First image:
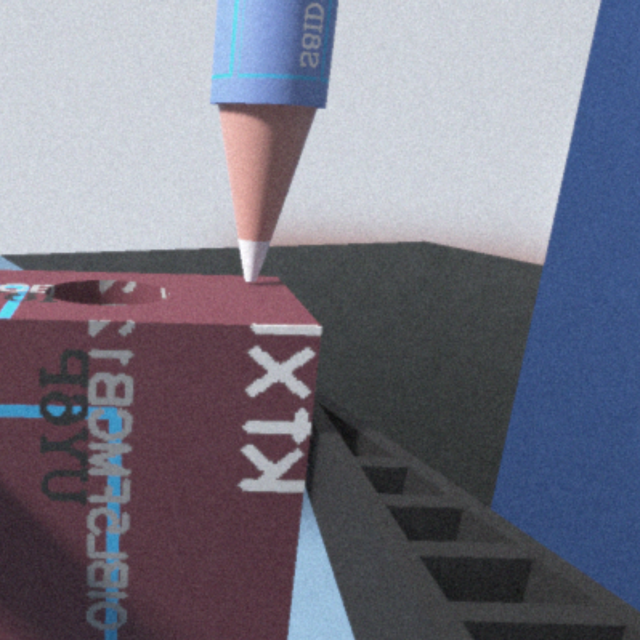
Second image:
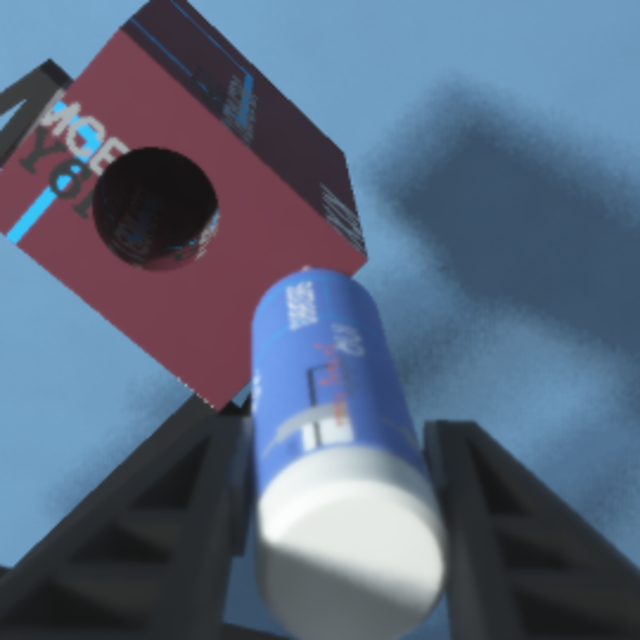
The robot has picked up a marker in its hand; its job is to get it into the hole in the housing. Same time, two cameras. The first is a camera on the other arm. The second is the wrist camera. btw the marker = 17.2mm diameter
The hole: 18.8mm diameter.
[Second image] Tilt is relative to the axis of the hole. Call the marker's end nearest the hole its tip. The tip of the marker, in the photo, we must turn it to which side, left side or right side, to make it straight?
right

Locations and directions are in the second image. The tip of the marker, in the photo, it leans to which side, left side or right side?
left

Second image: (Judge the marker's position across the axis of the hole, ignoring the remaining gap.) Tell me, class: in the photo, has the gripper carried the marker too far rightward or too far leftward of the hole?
It has carried it too far rightward.

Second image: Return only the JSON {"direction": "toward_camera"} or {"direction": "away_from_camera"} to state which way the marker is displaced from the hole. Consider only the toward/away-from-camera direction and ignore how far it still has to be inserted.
{"direction": "away_from_camera"}
